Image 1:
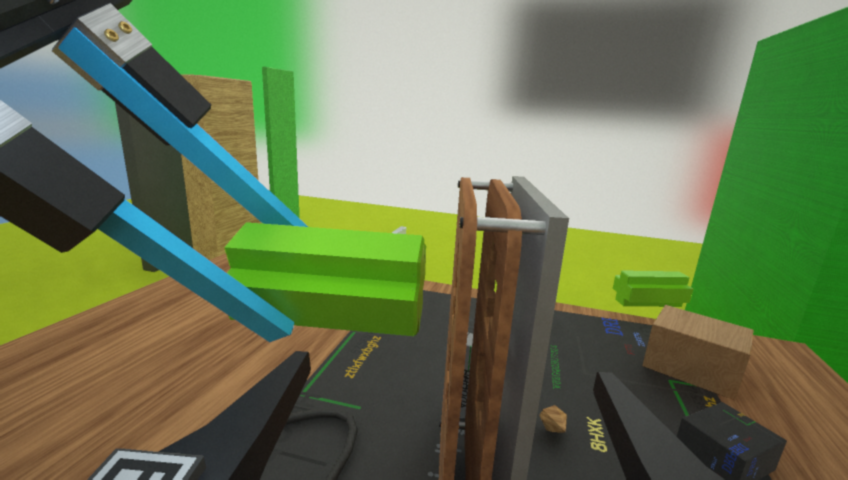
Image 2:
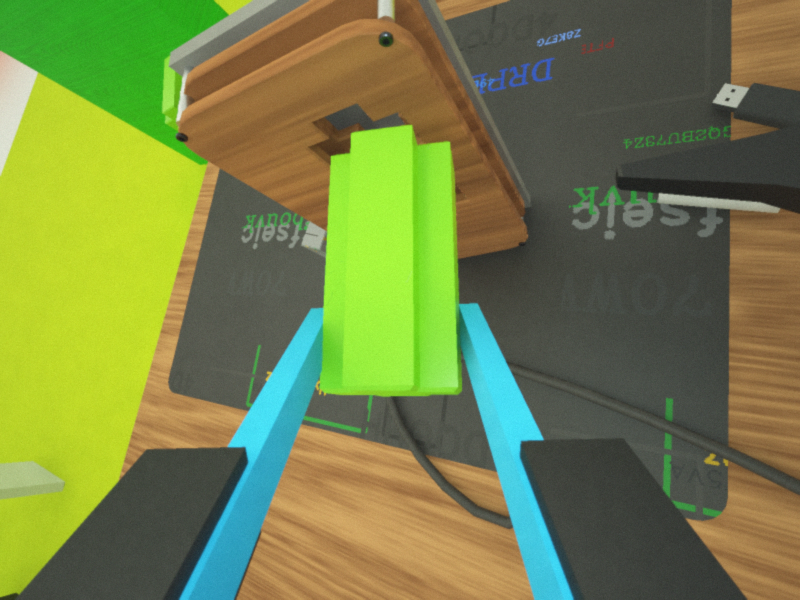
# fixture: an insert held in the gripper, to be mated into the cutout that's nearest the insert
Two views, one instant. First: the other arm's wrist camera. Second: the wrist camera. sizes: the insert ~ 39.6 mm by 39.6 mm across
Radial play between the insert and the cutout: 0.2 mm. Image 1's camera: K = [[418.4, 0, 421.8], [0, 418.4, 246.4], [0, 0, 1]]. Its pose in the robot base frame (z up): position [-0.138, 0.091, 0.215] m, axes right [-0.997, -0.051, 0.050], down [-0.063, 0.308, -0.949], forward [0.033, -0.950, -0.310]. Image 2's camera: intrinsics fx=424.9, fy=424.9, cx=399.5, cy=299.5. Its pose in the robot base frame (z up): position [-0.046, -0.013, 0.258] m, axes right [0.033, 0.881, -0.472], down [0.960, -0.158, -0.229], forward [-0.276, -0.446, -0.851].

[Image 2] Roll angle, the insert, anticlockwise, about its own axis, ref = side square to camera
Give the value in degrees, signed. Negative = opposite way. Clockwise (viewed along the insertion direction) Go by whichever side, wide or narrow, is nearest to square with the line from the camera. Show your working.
Across its leading end, its midline runs from (343, 168) to (448, 156)
Square to the camera, that would run from (341, 161) to (448, 162)
So it's rolled about 12° anticlockwise
Final answer: 12
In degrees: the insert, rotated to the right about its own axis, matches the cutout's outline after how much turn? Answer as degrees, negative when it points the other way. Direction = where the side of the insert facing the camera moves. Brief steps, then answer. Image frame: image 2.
Across its leading end, its midline runs from (343, 168) to (448, 156)
Matched to the cutout, that would run from (350, 175) to (444, 147)
So it's rolled about 17° to the right
Final answer: -17
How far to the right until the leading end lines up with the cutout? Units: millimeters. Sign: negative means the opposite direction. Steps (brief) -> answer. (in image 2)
Leading end at (395, 162), cutout at (365, 146)
Gap along the axis ≈ 14.6 mm
Pushed straight in, it lands at (394, 126)
Its miss has a component of 29.6 px to the right
Scale that way ≈ 2.71 px/mm
Offset = 29.6 / 2.71 = 10.9 mm
Final answer: -10.9
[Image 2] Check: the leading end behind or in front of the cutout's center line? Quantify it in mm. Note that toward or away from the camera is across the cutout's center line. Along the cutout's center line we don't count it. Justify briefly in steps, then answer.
Image 2: leading end at (395, 162), cutout at (365, 146)
Image 1: leading end at (421, 286), cutout at (455, 285)
Let g be the gap along the axis, d the offset away from image 2's camera, and s the offset to the right in image 2
s ≈ 10.9 mm
In image 2 it looks 4.8 mm out along the axis: 0.82 g + 0.58 d - 0.02 s = 4.8
In image 1 it looks 14.1 mm out along the axis: 1.0 g + 0.03 d - 0.02 s = 14.1
Solving: g = 14.7 mm, d = -12.1 mm
Final answer: 12.1 mm in front
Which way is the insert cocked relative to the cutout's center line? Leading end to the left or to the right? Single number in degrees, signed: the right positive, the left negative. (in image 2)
1
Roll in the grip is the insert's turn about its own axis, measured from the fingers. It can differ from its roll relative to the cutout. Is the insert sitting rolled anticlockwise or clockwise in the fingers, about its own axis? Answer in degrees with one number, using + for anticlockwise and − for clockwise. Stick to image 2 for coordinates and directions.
10
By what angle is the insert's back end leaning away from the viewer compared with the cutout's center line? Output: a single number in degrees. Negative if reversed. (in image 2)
1
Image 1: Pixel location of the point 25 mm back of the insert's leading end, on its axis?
(363, 281)
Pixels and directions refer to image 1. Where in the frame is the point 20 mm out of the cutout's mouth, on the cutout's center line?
(412, 281)
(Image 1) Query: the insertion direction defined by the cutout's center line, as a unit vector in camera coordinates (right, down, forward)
[1.00, 0.07, -0.05]
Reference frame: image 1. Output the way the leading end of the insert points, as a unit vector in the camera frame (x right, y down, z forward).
[0.99, 0.08, -0.07]
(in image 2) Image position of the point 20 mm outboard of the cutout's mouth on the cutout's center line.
(364, 193)
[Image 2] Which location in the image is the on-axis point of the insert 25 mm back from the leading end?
(394, 228)
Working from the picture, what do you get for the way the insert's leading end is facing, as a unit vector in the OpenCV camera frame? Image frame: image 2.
[0.00, -0.97, 0.26]
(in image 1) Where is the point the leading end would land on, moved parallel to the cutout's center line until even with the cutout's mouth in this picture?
(456, 289)
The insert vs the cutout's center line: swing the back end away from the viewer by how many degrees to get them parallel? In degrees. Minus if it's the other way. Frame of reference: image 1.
-1
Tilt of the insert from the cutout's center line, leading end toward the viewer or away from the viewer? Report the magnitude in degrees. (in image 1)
1° toward
